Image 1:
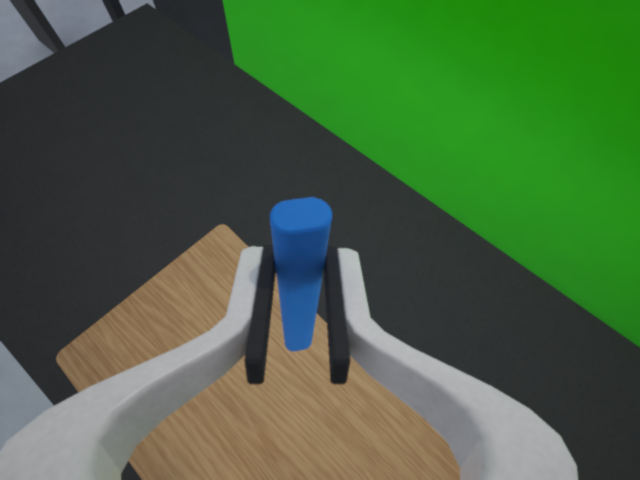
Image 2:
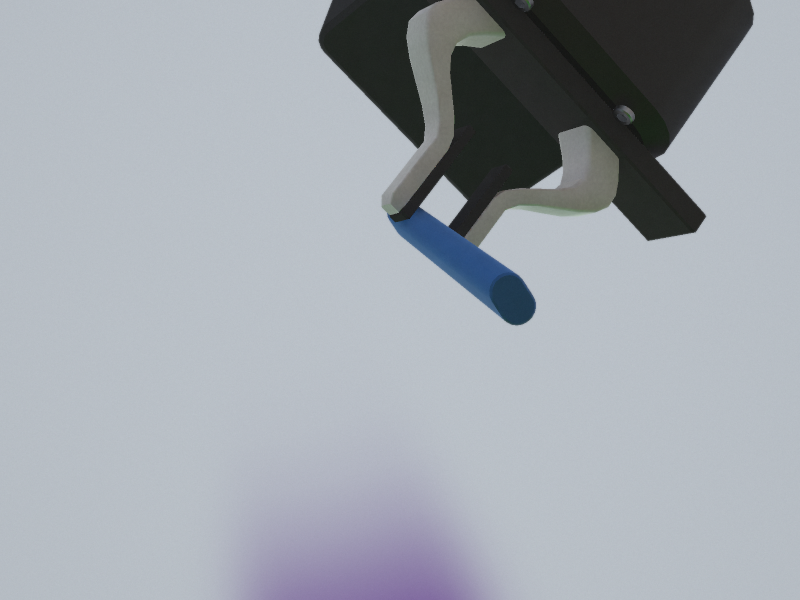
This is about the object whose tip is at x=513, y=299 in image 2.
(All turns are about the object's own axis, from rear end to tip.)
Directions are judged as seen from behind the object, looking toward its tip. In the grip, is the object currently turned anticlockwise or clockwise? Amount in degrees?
11 deg anticlockwise
